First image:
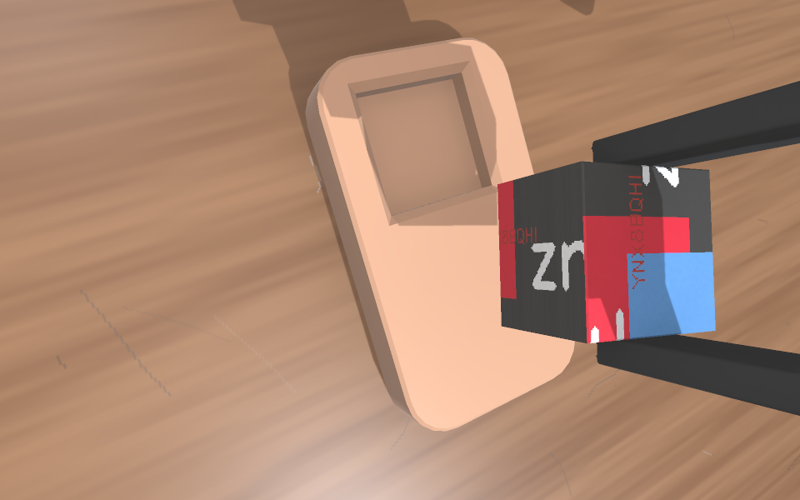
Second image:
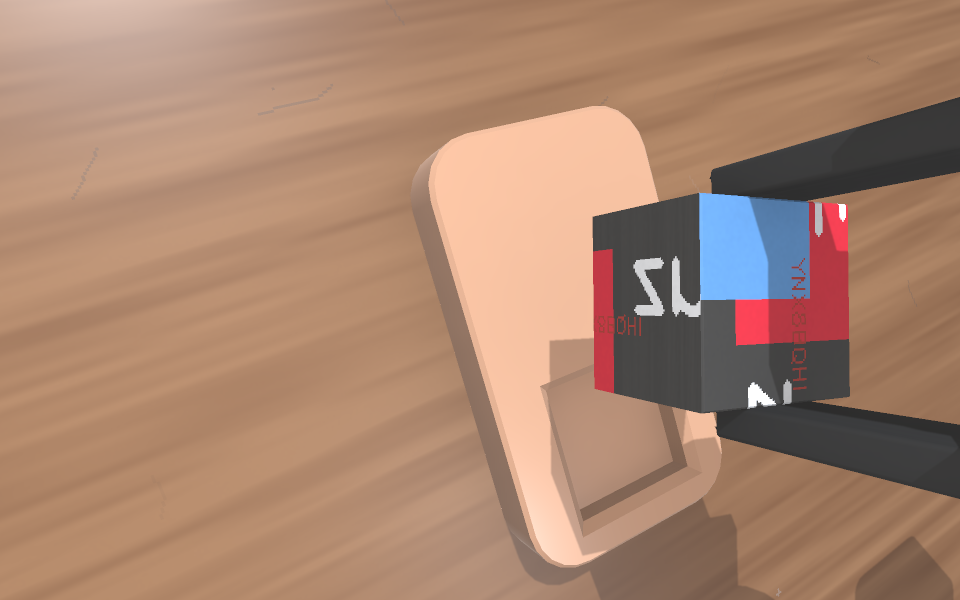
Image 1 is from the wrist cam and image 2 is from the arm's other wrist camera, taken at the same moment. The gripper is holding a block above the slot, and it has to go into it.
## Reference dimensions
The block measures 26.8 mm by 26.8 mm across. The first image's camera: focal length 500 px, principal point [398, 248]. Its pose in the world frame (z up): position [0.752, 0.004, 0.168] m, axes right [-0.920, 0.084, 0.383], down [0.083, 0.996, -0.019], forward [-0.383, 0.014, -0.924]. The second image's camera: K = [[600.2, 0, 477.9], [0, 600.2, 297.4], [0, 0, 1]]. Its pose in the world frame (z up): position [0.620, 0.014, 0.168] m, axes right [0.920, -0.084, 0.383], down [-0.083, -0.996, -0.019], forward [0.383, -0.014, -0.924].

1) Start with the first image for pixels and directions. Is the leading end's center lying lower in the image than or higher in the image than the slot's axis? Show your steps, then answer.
Leading end at [556, 254], slot at [431, 140]
Gap along the axis ≈ 28.3 mm
Pushed straight in, it lands at [480, 255]
Its miss has a component of 122.9 px toward the bottom of the picture
Scale that way ≈ 4.07 px/mm
Offset = 122.9 / 4.07 = 30.2 mm
=> lower
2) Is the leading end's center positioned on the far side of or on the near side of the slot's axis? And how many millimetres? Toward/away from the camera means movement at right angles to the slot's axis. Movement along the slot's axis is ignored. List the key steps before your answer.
The first image: leading end at [556, 254], slot at [431, 140]
The second image: leading end at [660, 301], slot at [626, 432]
Let g be the gap along the axis, d the offset away from the first image's camera, and s the offset downward in the first image
s ≈ 30.2 mm
In the first image it looks 12.9 mm out along the axis: 0.49 g + 0.84 d - 0.22 s = 12.9
In the second image it looks 0.1 mm out along the axis: 0.61 g - 0.67 d - 0.42 s = 0.1
Solving: g = 28.3 mm, d = 6.7 mm
=> far side, 6.7 mm
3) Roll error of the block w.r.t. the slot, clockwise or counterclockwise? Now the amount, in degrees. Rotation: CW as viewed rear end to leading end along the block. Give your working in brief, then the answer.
Across its leading end, its midline runs from [554, 187] to [558, 321]
Matched to the slot, that would run from [538, 189] to [573, 317]
So it's rolled about 17° clockwise
=> clockwise, 17°
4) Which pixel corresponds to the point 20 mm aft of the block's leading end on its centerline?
[637, 251]
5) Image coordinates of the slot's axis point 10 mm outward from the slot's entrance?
[451, 130]
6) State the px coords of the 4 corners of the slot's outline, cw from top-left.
[358, 90], [465, 69], [496, 184], [394, 215]
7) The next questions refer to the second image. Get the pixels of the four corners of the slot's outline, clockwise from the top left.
[550, 392], [661, 345], [693, 468], [588, 524]
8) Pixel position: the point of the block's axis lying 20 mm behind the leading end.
[761, 301]
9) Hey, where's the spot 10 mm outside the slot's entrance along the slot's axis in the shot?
[656, 441]
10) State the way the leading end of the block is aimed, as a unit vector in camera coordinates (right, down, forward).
[-0.40, 0.01, 0.92]
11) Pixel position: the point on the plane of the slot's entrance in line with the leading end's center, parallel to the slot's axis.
[570, 303]
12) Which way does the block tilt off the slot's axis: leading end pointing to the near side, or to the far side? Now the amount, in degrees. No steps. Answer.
near side, 1°
